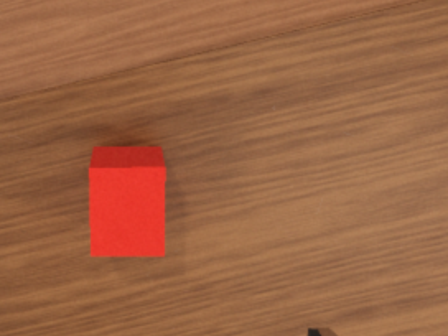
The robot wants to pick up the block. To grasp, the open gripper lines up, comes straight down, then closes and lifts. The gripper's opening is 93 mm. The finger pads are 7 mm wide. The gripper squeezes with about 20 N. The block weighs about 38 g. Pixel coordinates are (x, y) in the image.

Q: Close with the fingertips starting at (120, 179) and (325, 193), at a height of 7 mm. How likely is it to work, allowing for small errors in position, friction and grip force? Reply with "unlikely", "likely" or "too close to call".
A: unlikely
